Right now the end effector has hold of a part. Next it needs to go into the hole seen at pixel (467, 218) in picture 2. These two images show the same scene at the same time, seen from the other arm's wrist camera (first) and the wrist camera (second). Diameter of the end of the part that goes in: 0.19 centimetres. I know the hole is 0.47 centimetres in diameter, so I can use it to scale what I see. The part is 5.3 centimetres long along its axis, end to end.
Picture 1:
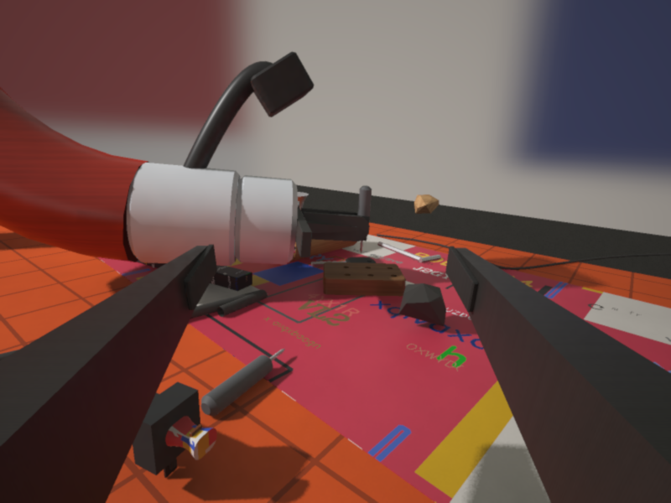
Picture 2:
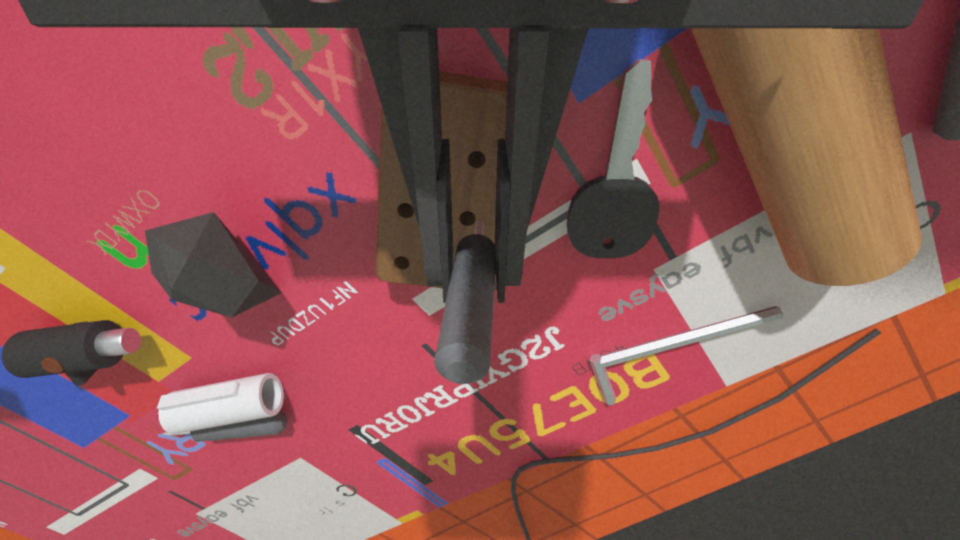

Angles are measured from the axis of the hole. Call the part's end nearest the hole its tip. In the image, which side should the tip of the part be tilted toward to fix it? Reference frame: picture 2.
Left
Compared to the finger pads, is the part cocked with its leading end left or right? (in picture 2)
right
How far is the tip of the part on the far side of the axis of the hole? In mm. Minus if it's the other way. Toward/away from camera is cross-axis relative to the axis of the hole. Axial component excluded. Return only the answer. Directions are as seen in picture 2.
-5.4
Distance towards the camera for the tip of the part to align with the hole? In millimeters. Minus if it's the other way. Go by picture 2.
-5.4
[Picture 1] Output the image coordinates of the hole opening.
(367, 267)
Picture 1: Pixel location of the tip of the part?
(360, 253)
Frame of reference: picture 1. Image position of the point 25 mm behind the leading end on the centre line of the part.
(363, 222)
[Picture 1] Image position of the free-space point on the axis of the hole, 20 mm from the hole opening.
(369, 242)
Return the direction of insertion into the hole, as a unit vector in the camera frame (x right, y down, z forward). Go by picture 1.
[-0.04, 0.96, 0.26]
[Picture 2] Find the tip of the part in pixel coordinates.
(480, 219)
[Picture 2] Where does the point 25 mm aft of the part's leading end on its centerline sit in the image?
(473, 274)
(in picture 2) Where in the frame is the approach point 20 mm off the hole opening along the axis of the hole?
(466, 256)
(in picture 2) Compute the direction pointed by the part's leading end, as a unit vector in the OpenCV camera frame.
[0.07, -0.55, 0.83]
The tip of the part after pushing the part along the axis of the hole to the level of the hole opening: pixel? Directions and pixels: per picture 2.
(480, 200)
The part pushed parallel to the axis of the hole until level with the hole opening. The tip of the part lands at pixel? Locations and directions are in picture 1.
(360, 266)
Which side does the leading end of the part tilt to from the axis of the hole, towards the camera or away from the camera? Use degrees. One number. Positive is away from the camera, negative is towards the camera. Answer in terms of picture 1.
4
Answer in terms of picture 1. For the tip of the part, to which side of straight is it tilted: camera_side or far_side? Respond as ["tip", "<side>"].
["tip", "far_side"]
